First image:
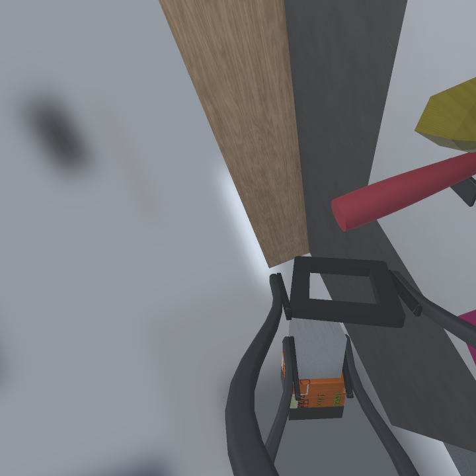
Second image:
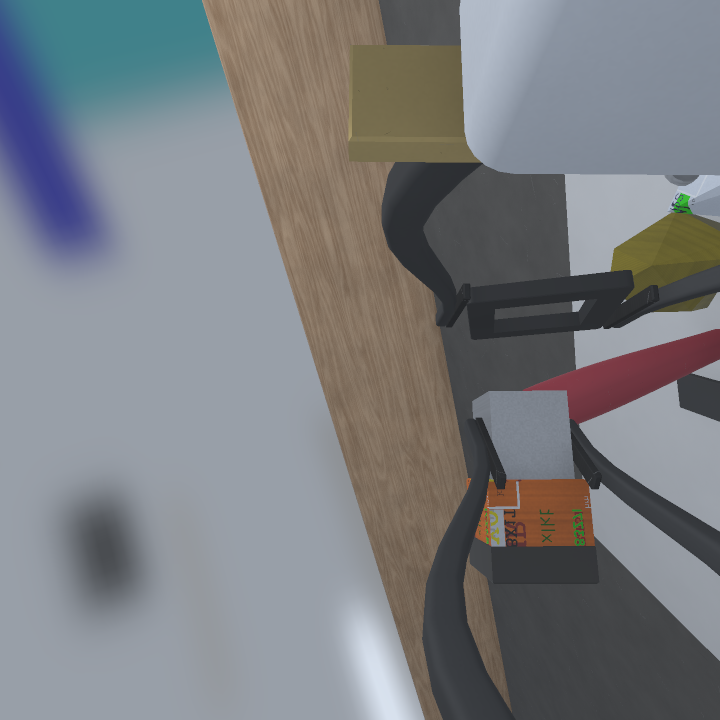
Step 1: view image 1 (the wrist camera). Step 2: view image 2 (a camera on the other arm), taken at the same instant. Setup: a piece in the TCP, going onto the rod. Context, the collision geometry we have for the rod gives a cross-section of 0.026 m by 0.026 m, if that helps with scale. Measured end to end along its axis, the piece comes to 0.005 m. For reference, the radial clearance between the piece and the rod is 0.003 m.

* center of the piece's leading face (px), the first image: (340, 291)
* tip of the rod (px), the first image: (316, 323)
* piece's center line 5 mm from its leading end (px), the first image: (341, 283)
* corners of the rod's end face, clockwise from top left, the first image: (290, 310), (332, 308), (347, 339), (298, 340)
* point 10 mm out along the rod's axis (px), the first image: (318, 309)
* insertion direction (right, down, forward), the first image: [0.02, 0.90, 0.43]
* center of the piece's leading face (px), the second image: (540, 317)
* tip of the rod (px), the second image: (516, 396)
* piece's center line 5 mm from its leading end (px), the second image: (538, 304)
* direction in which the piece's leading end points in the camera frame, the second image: [0.03, 0.98, -0.21]
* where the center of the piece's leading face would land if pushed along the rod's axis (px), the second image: (546, 393)
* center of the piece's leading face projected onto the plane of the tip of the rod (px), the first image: (335, 332)
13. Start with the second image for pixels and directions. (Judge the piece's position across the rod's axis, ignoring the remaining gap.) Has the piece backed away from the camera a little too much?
No
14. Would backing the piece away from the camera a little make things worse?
No
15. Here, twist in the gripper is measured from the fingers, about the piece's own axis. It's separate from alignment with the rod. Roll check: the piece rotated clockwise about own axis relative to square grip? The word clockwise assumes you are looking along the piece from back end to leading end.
yes
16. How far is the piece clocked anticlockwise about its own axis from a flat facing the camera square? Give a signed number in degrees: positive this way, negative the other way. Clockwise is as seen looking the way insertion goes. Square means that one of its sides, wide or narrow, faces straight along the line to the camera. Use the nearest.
+7.1
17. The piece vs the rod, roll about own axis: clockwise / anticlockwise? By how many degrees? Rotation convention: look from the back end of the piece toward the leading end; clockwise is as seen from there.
clockwise, 14.0°
